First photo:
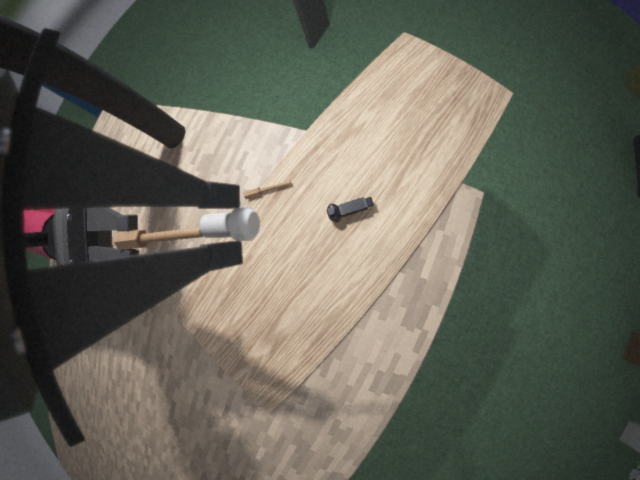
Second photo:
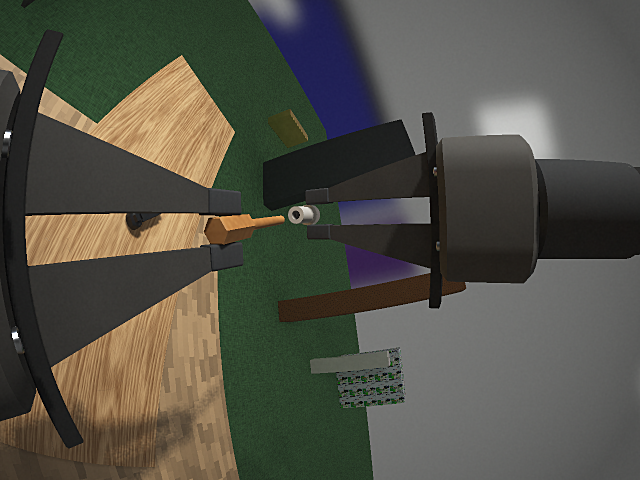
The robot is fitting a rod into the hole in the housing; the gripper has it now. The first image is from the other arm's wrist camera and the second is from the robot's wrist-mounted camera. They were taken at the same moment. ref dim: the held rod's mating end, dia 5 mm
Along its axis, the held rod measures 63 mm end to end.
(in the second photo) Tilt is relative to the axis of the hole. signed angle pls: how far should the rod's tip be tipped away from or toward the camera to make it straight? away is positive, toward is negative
-8°

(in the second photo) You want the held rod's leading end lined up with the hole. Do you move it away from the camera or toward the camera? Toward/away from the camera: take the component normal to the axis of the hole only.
toward

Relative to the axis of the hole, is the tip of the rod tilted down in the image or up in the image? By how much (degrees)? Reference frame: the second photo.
2° up

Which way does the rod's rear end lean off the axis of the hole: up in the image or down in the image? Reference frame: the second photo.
down
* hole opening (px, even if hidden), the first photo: (207, 226)
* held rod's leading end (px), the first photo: (202, 232)
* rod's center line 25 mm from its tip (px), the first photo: (163, 236)
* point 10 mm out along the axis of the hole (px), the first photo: (191, 227)
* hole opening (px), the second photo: (295, 215)
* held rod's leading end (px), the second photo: (280, 220)
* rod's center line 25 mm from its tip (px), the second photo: (261, 223)
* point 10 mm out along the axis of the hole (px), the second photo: (287, 215)
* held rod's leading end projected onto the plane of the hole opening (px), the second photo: (287, 219)
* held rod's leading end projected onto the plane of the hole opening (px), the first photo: (215, 231)

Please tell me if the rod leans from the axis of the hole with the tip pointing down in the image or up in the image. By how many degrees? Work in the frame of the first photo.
3° up

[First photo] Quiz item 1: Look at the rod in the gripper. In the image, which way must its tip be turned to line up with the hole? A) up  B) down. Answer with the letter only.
B
